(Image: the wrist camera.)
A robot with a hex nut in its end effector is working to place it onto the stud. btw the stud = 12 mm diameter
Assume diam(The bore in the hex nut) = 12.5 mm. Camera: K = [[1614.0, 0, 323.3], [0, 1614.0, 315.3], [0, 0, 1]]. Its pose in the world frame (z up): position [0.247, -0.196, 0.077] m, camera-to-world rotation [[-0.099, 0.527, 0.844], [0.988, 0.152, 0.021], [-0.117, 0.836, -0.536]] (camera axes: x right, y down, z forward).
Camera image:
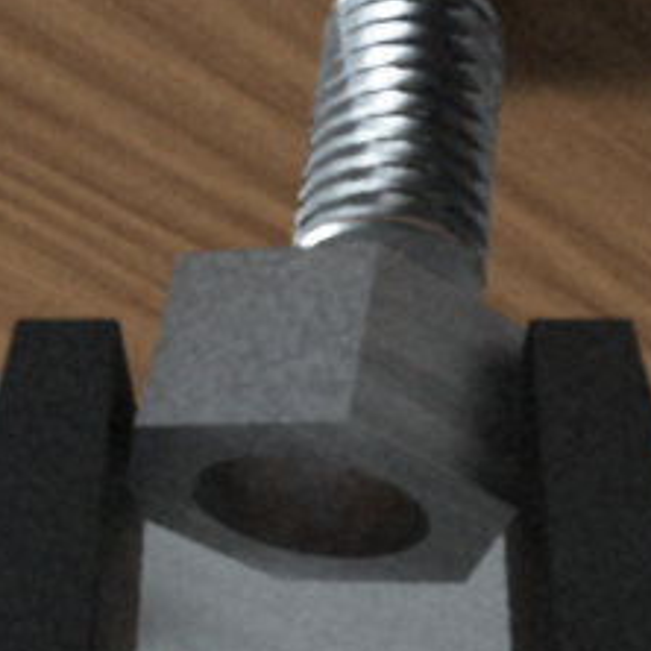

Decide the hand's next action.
Swing the hex nut's back end 2° right and 3° closer to the camera, pivoting on its leading end. Shift the hex nut 2.1 mm right and 3.9 mm farther from the camera. Then slide it straight on.

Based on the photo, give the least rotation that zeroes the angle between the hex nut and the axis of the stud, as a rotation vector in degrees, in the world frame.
[-2, -3, 0]

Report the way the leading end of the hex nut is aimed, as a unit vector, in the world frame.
[-0.05, 0.04, -1.00]

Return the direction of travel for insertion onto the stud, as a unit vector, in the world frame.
[0.00, 0.00, -1.00]

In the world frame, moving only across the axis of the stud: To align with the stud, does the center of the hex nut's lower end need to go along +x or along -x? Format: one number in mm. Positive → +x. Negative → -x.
3.8
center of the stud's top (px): [386, 281]
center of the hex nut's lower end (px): [340, 340]
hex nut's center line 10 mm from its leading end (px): [310, 506]
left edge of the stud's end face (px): [289, 269]
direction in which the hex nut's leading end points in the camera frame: [0.16, -0.85, 0.49]
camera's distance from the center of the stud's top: 9.5 cm
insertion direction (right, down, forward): [0.12, -0.84, 0.54]
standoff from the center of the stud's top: 6.8 mm
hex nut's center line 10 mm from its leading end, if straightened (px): [319, 503]
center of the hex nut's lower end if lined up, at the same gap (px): [374, 380]
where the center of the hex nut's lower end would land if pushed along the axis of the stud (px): [354, 239]
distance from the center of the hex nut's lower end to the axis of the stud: 4.4 mm
